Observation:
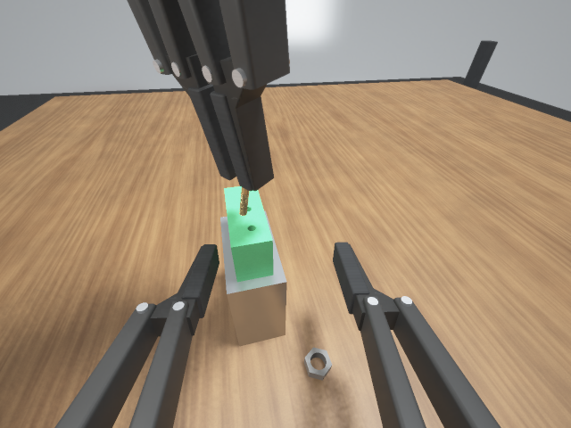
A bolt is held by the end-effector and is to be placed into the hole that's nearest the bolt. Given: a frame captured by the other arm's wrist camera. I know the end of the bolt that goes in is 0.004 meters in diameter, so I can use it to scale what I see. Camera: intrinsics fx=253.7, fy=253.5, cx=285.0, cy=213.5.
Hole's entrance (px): (251, 227)
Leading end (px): (243, 213)
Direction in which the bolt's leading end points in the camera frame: [-0.17, 0.84, 0.52]
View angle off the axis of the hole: 47 deg
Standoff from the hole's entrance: 10.6 mm
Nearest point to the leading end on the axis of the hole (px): (250, 212)
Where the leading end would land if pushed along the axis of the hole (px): (244, 228)

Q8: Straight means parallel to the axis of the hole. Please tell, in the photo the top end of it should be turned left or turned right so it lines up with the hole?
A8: left

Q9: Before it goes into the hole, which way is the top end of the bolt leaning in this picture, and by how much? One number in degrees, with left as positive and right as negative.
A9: -10°

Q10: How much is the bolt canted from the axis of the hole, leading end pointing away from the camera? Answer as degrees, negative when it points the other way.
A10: -7

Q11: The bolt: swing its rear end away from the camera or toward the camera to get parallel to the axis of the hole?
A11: Toward
